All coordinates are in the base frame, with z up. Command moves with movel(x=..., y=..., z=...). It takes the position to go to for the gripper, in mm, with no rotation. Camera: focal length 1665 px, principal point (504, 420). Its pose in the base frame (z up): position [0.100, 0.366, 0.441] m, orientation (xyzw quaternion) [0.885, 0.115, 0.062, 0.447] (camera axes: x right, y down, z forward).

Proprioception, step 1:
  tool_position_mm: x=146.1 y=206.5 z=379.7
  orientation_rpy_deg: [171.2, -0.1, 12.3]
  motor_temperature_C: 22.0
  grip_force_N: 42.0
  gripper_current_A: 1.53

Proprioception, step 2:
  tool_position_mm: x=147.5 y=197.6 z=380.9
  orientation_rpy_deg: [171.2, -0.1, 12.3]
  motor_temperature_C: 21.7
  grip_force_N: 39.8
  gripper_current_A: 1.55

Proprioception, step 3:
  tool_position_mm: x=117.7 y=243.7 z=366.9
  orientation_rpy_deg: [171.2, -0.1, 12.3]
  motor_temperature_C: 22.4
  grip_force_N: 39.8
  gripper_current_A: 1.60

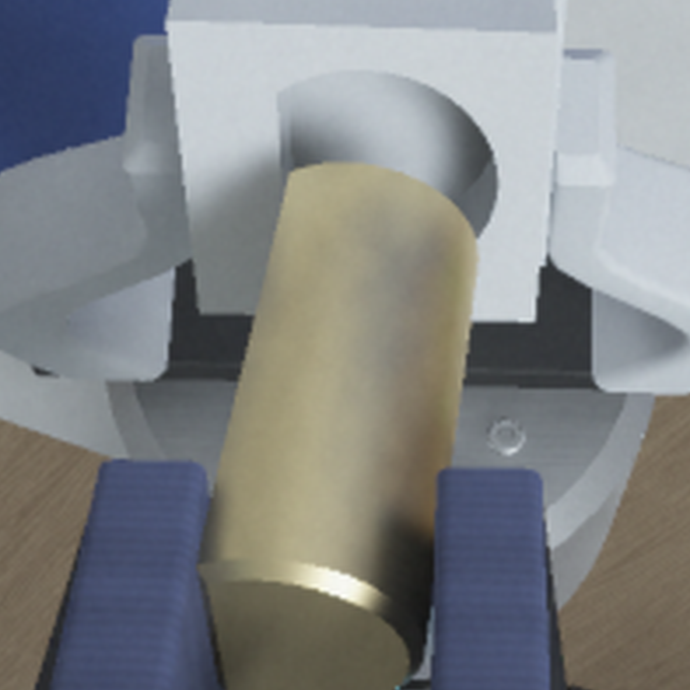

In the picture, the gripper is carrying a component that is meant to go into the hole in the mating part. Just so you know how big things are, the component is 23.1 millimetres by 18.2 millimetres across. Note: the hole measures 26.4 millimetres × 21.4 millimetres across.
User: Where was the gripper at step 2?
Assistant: x=147.5 y=197.6 z=380.9
